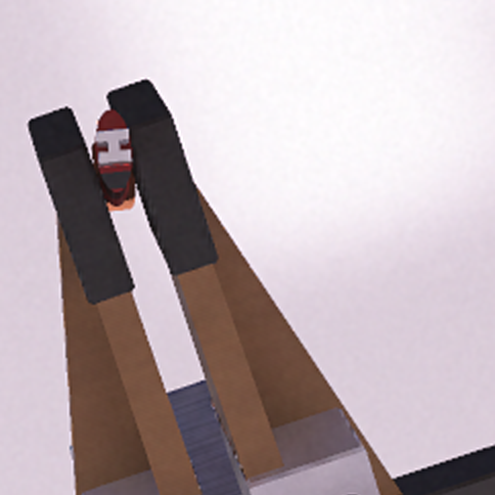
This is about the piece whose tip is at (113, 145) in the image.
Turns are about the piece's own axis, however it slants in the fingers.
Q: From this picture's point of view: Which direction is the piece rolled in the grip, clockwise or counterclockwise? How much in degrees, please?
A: 13° clockwise
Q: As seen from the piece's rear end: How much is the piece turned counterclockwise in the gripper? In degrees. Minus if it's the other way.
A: 13
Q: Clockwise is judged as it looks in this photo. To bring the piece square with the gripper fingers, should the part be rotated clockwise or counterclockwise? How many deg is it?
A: 13° counterclockwise
